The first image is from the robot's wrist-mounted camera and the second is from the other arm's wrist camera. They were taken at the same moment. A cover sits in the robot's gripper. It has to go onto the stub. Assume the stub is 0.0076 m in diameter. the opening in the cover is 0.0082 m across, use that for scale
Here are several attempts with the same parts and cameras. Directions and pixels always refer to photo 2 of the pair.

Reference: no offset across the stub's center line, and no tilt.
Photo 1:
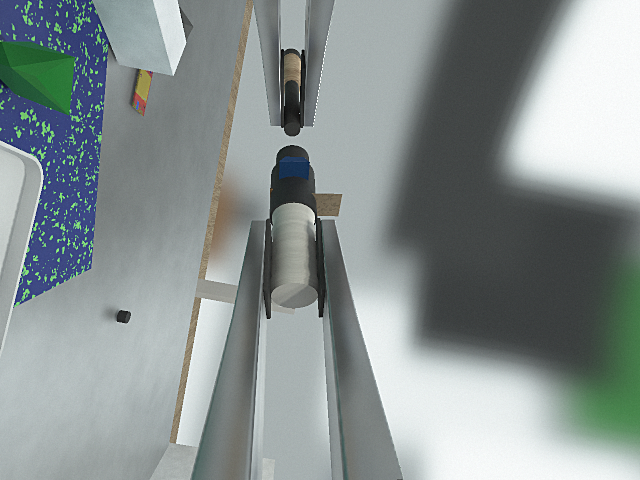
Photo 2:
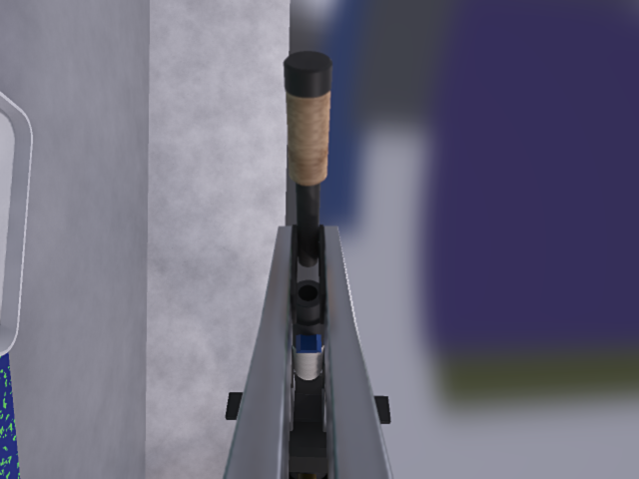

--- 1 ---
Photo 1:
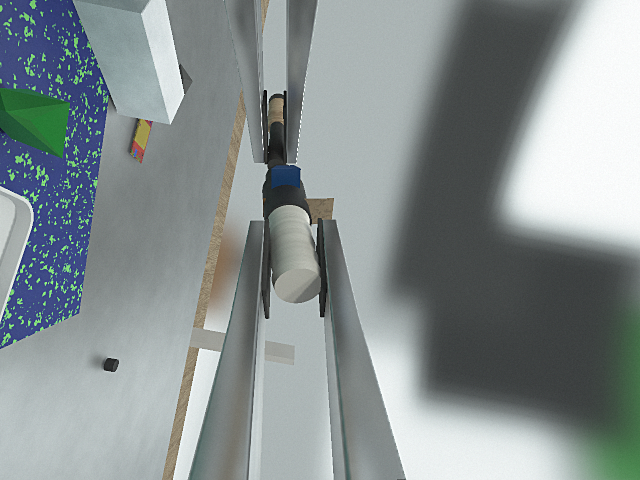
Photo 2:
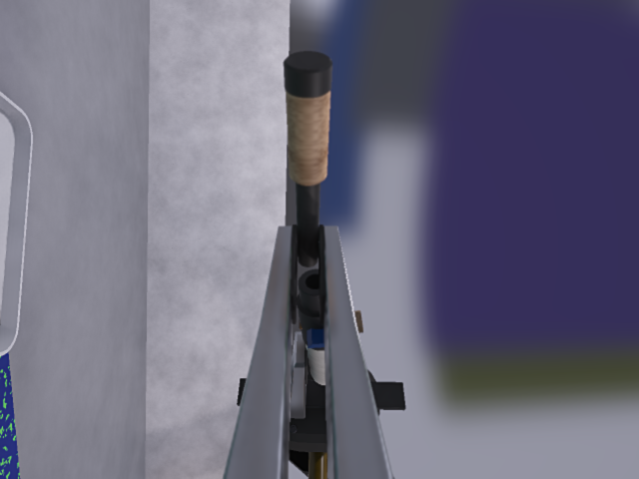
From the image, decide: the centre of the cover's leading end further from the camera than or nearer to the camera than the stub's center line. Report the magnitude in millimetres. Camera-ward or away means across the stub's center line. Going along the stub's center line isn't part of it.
1 mm nearer
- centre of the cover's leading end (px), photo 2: x=315, y=281
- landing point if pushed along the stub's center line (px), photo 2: x=316, y=262
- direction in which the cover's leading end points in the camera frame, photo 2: [-0.09, -0.73, -0.68]

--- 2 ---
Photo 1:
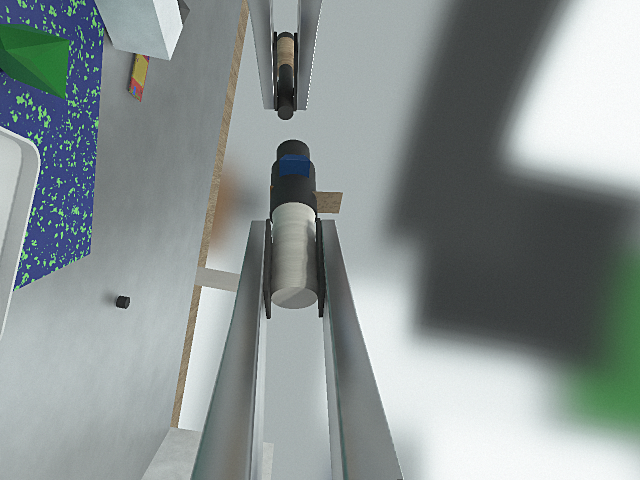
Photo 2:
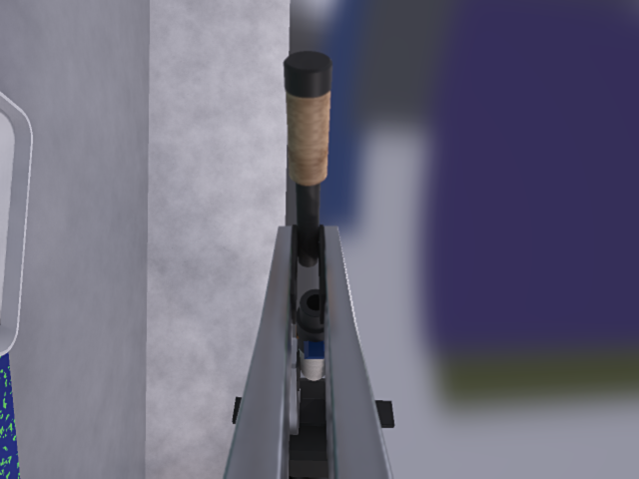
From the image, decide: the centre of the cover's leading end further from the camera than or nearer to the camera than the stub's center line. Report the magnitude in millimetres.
0 mm
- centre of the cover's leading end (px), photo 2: x=316, y=302
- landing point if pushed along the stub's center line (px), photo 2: x=317, y=259
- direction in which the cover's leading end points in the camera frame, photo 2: [0.00, -0.64, -0.77]

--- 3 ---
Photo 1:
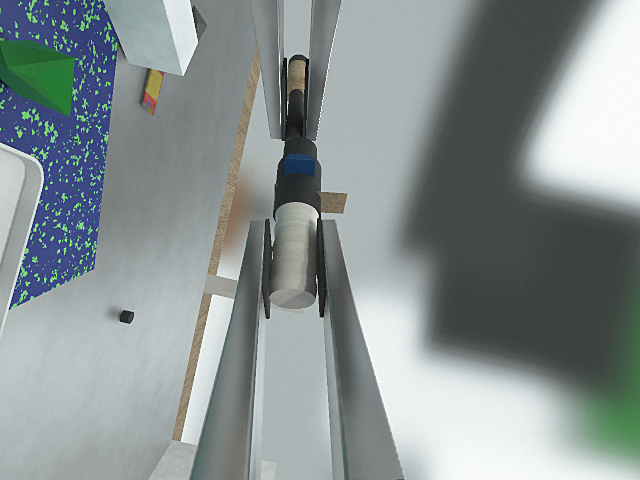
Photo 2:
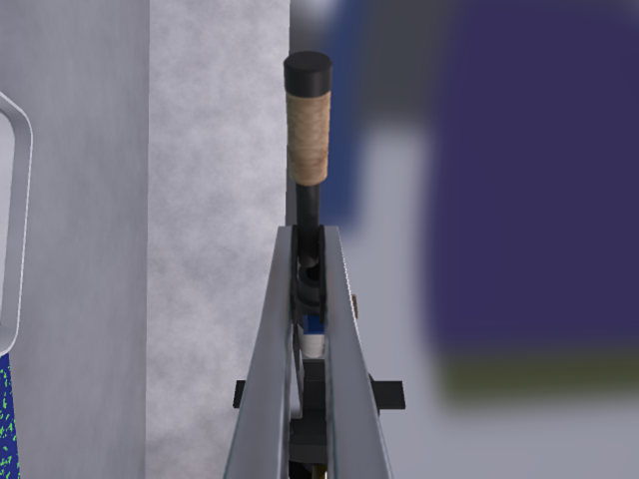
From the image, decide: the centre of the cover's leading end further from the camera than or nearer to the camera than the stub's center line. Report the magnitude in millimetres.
1 mm nearer
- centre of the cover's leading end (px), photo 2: x=316, y=271
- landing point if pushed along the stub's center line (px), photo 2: x=316, y=262
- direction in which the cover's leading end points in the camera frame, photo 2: [0.00, -0.60, -0.80]

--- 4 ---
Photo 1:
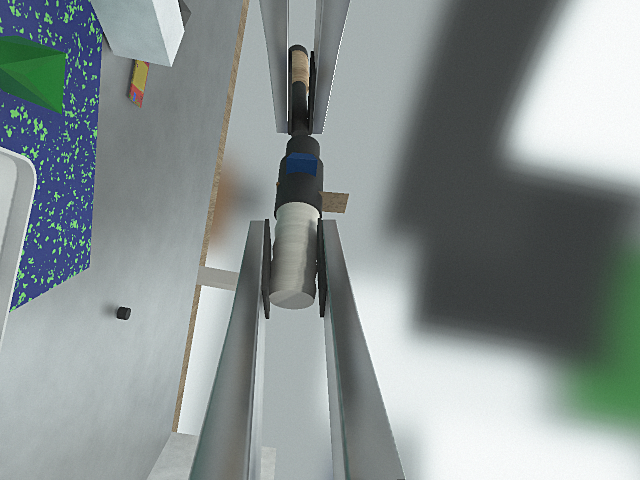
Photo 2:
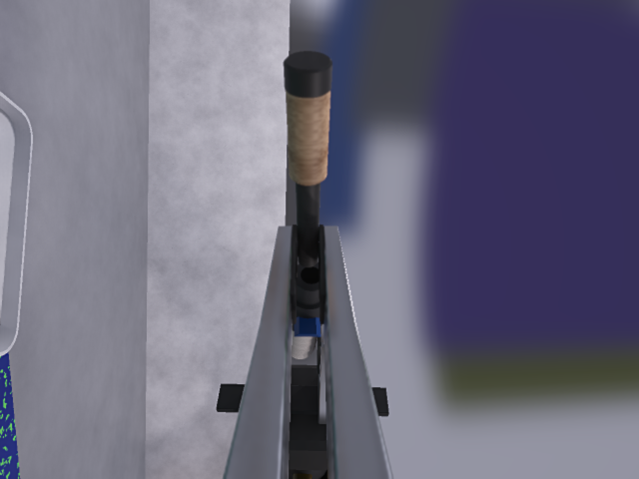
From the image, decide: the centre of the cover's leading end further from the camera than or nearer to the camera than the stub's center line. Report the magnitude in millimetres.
1 mm nearer
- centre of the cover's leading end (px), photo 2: x=311, y=275
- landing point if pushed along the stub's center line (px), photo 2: x=311, y=261
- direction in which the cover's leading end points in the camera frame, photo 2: [0.08, -0.60, -0.80]

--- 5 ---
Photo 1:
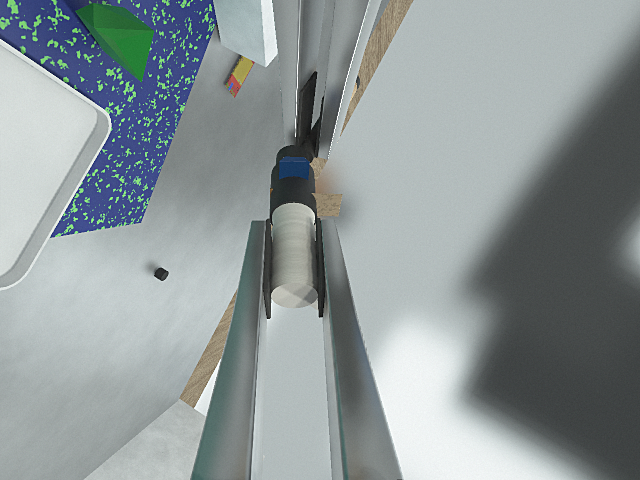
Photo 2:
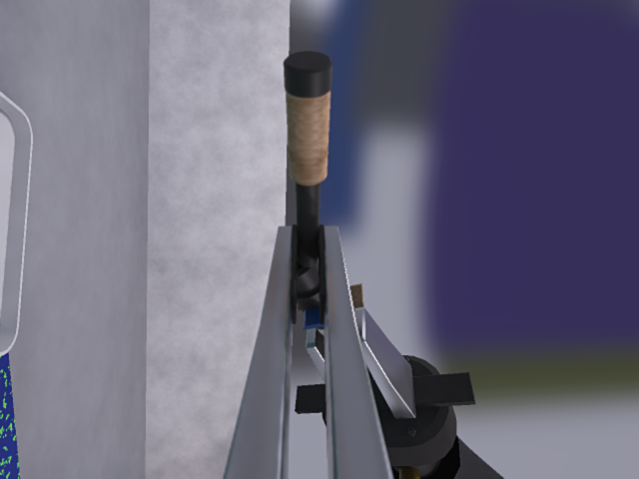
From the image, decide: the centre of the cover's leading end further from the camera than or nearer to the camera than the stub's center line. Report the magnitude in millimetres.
1 mm further
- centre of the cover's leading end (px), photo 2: x=296, y=262
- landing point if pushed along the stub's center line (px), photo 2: x=295, y=257
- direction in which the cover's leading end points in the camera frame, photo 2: [-0.37, -0.64, -0.67]
